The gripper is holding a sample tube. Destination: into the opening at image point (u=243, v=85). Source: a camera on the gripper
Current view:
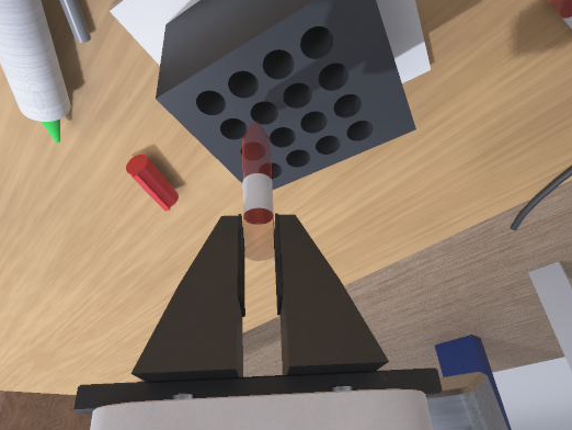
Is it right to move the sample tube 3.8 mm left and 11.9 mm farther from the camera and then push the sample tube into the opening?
Not yet. That move goes the wrong way. Swing the sample tube's tail end 3 deg closer to the camera, pivoting on its tip. Shift the sample tube 3.8 mm left and 11.9 mm closer to the camera. Then push it straight in.
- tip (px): (255, 123)
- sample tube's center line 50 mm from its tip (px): (259, 243)
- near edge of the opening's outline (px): (242, 70)
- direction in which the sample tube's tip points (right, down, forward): [-0.05, -0.90, 0.44]
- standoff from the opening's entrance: 5.6 mm
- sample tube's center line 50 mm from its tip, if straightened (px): (262, 238)
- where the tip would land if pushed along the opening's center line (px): (255, 113)
